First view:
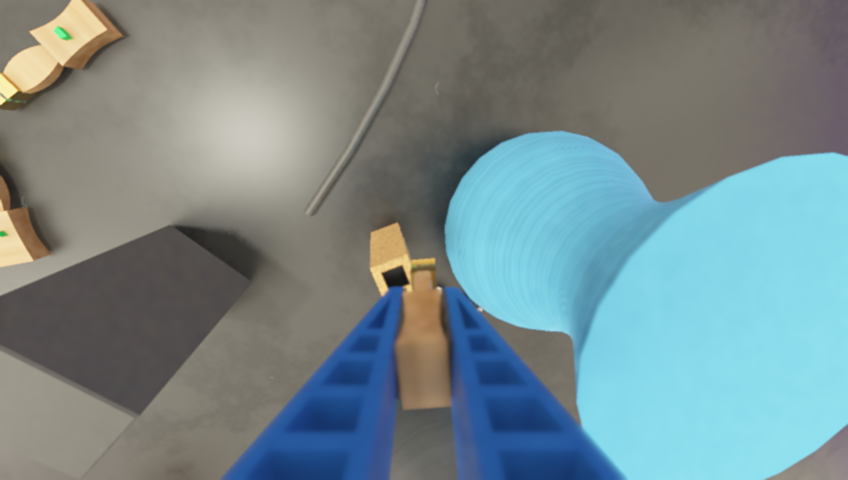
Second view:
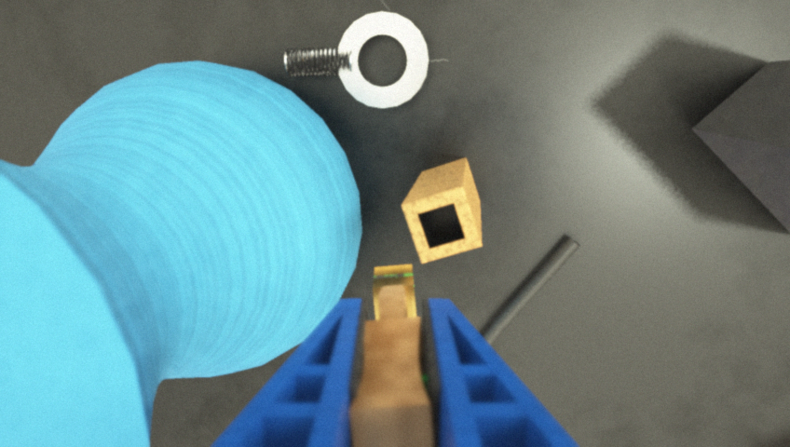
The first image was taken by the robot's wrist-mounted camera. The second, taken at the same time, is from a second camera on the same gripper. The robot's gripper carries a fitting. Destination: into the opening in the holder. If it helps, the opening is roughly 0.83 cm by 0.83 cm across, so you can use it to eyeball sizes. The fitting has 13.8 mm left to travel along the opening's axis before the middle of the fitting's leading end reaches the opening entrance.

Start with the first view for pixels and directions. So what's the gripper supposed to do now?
Swing the fitting's back end 8 degrees right and 3 degrees away from the camera, pivoting on its tip. Twist it 14 degrees counterclockwise, as seen from its back end. Move the fitting 10 mm left and 6 mm away from the camera. Then slide it straight in.

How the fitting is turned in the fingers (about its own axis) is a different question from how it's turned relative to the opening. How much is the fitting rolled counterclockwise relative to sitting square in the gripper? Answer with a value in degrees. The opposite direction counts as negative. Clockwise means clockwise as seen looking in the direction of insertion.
5
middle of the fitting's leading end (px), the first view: x=424, y=270
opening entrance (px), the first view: x=395, y=278
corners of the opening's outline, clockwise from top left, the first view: x=380, y=272, x=402, y=264, x=410, y=284, x=389, y=292
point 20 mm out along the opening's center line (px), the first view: x=400, y=304
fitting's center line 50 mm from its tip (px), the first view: x=424, y=372
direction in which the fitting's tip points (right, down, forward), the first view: [0.00, -0.26, 0.96]
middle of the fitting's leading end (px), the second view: x=394, y=282
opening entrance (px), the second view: x=441, y=226
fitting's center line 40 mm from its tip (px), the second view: x=394, y=399
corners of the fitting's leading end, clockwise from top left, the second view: x=374, y=266, x=411, y=263, x=414, y=297, x=378, y=300
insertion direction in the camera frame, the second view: [0.14, -0.24, 0.96]
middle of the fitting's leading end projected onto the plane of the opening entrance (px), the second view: x=403, y=260
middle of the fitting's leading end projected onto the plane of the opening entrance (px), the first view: x=418, y=255

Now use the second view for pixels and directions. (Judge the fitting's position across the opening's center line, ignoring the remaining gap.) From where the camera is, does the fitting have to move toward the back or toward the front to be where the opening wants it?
front

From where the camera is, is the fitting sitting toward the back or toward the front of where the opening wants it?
back

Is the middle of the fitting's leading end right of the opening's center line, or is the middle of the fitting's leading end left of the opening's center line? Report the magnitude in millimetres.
left, 5 mm
